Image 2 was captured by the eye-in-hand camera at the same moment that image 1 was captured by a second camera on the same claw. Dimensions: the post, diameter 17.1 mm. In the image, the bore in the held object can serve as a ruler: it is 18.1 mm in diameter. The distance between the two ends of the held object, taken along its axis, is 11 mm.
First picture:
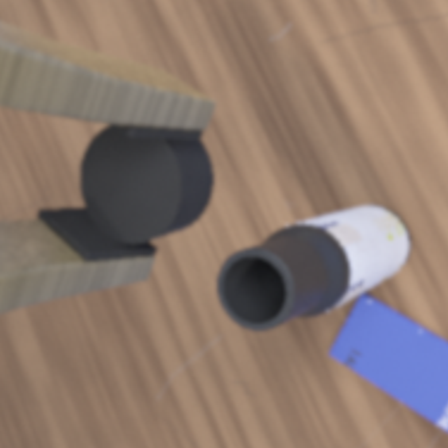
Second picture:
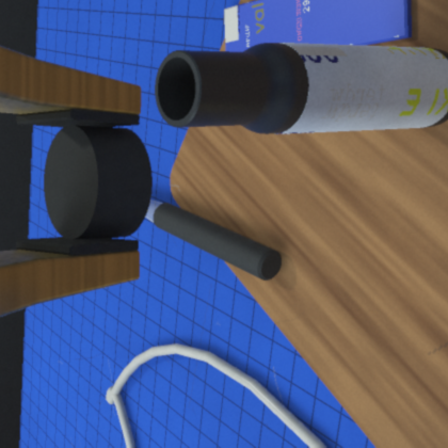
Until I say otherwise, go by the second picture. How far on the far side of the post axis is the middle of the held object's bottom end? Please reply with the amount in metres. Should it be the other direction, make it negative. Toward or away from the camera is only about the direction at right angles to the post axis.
-0.017

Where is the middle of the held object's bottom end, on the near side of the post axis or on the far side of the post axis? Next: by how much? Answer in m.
near side, 0.017 m

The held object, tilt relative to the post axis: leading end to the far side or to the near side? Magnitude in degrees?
0°

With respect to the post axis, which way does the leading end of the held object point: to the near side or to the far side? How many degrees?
0°
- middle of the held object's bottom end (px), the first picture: (163, 175)
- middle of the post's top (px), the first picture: (253, 289)
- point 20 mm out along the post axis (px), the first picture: (209, 307)
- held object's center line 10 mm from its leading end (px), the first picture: (132, 181)
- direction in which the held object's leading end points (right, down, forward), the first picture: [0.57, -0.12, 0.81]
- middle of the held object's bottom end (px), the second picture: (121, 182)
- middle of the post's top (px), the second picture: (176, 89)
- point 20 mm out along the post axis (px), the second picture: (99, 89)
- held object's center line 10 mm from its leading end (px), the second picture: (75, 182)
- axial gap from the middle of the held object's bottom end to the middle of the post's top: 0.026 m
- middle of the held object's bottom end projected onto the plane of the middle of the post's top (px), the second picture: (228, 174)
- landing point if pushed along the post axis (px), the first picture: (226, 170)
